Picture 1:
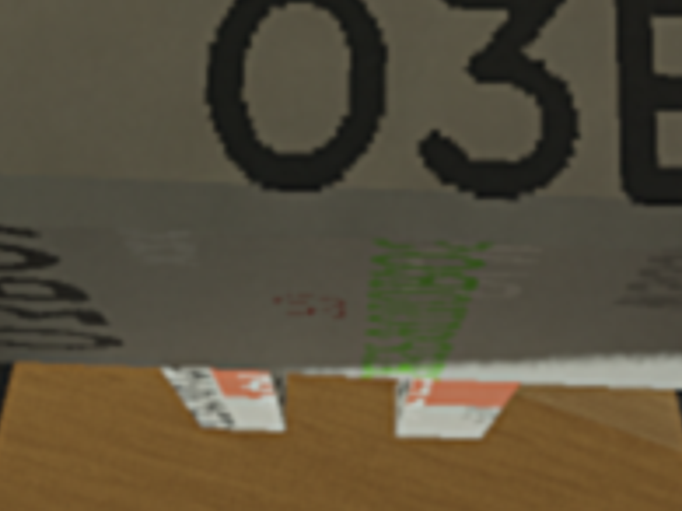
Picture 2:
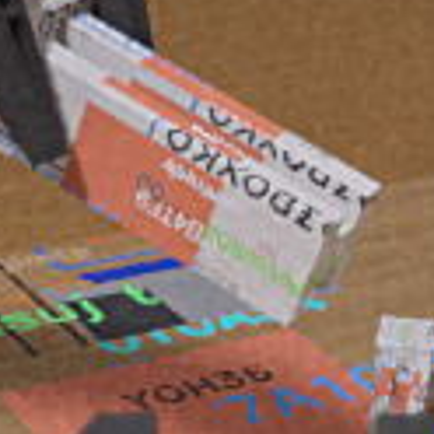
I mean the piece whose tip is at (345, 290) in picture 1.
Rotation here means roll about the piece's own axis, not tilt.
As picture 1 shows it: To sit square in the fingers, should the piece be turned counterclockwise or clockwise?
Counterclockwise
